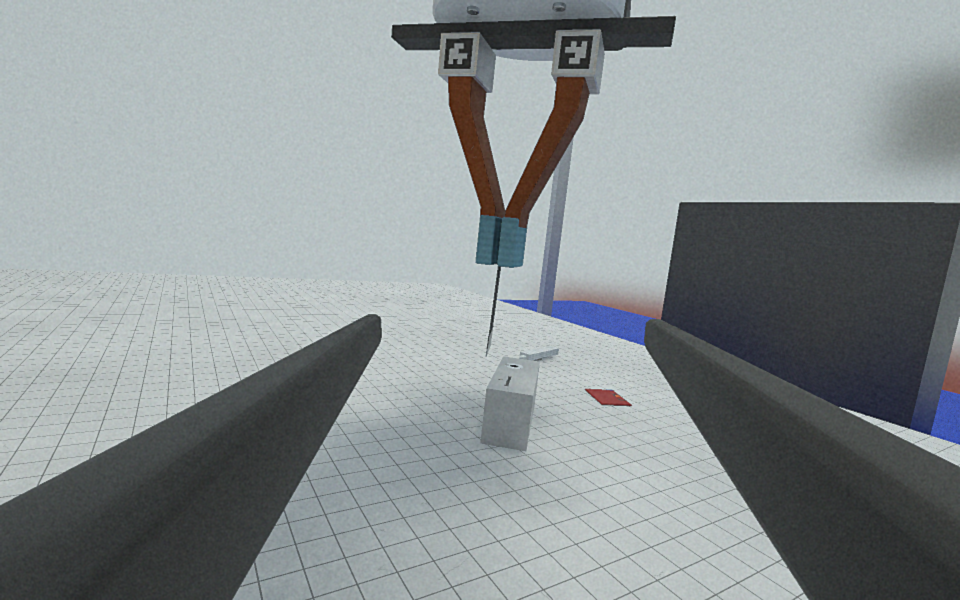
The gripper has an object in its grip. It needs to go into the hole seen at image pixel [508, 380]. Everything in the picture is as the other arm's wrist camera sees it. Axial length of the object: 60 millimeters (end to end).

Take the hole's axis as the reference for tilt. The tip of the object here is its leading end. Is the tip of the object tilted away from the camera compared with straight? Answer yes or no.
yes
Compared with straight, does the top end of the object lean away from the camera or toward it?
toward
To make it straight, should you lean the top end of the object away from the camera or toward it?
away
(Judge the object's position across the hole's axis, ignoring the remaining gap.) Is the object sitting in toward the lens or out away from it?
out
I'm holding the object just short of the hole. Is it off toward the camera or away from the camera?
It's off away from the camera.
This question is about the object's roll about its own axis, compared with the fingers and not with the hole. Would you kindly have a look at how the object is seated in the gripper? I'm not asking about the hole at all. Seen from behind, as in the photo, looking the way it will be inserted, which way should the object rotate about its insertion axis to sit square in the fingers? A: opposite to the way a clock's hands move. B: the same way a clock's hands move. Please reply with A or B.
B
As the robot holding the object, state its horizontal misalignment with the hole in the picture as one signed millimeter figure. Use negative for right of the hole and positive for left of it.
+11 mm
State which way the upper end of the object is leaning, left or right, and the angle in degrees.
Right, 2 degrees
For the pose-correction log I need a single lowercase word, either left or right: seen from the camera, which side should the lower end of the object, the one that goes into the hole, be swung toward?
right
